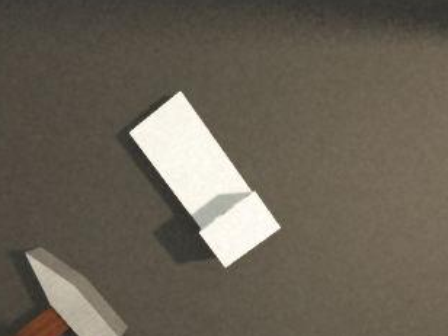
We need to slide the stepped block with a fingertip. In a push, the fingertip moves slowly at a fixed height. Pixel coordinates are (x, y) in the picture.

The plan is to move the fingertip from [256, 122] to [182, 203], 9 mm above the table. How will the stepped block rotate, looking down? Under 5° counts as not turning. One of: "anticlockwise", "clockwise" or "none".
anticlockwise
